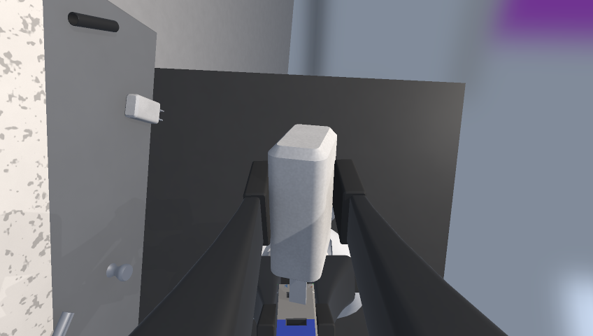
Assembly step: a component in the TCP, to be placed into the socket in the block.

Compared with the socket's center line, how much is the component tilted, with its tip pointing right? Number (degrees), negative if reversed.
-1
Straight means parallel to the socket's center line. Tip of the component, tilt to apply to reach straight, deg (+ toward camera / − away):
-2°
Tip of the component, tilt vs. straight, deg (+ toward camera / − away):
2°
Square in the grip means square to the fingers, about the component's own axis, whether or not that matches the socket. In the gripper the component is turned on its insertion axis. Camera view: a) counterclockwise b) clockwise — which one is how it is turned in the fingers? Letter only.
b
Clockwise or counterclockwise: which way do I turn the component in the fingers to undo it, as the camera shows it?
counterclockwise
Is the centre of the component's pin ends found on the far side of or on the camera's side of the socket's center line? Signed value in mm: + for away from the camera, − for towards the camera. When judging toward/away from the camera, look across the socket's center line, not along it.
4
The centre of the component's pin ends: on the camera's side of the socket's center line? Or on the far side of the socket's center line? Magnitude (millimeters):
Far side, 4 mm
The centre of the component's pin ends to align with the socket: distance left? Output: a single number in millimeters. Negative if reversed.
2
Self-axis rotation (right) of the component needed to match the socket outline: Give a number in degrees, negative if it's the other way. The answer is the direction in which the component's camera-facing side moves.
15
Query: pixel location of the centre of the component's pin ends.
[301, 290]
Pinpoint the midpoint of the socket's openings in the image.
[295, 307]
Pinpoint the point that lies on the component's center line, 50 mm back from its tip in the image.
[304, 175]
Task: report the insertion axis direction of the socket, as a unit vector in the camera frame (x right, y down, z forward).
[0.00, 0.91, 0.42]
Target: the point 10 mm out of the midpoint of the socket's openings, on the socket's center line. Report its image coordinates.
[295, 288]
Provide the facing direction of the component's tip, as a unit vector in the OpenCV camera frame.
[-0.01, 0.92, 0.40]
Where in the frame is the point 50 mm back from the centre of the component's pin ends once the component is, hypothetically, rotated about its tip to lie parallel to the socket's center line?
[302, 177]
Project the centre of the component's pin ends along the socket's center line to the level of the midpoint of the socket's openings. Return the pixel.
[301, 299]
